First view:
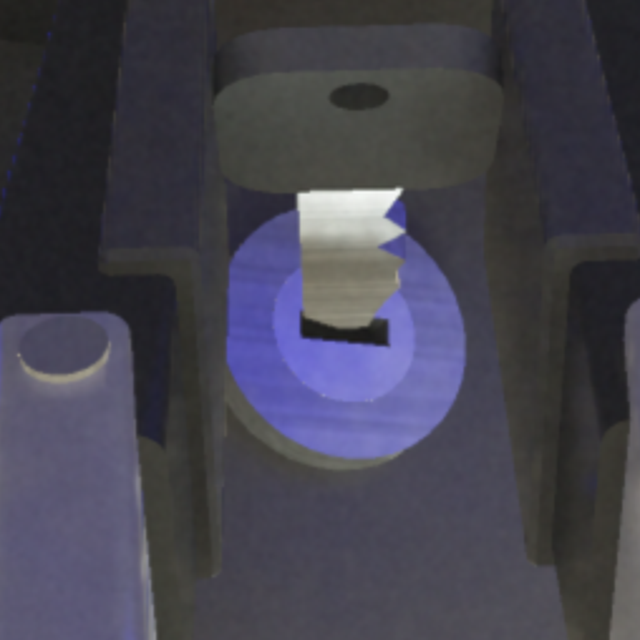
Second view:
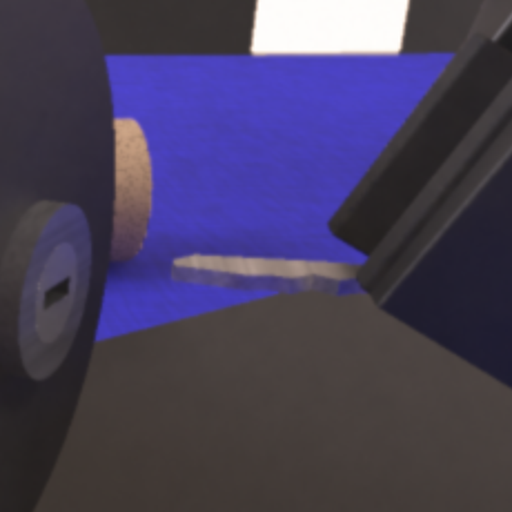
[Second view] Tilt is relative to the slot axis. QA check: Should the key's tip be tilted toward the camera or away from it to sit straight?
The tip should be tilted 21° away from the camera.
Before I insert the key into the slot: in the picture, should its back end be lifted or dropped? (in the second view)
Dropped
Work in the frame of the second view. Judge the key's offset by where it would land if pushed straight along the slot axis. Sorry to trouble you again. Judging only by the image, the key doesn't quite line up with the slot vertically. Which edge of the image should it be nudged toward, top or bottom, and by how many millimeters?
Bottom, 5.8 mm
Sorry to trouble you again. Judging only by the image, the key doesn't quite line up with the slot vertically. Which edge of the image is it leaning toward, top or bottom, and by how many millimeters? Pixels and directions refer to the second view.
Top, 5.8 mm
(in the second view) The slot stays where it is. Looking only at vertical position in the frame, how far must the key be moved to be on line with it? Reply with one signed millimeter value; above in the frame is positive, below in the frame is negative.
-5.8 mm
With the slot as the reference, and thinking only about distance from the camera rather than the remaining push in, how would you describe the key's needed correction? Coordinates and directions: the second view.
Closer to the camera
